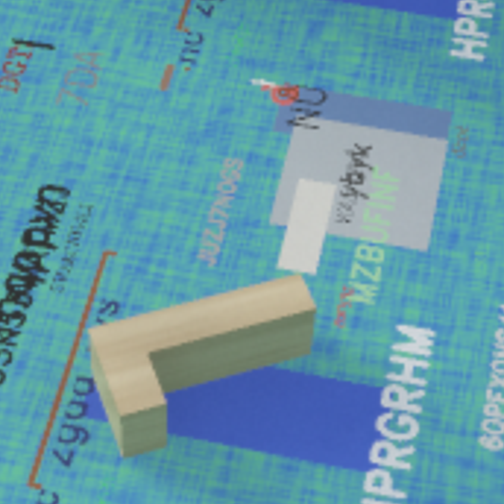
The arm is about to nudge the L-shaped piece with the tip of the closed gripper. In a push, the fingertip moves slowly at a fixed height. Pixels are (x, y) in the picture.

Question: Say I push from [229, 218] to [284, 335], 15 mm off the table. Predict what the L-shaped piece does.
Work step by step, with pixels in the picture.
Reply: In the picture, it goes mostly down.
The center of mass is at [187, 355]. Projected to the push's height, it's at [187, 350].
The push's line passes right of the center of mass.
Pushing down, right of the center of mass, turns it clockwise.
Answer: It slides, and turns clockwise by about 30° (seen from above).
